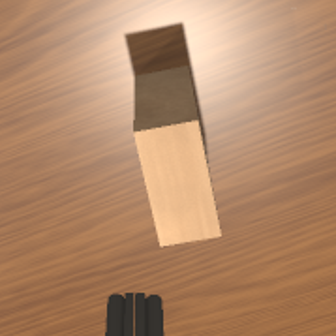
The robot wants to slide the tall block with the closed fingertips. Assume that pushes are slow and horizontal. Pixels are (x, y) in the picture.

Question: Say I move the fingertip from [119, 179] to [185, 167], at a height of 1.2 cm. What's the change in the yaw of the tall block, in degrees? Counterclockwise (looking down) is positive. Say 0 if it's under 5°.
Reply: 36
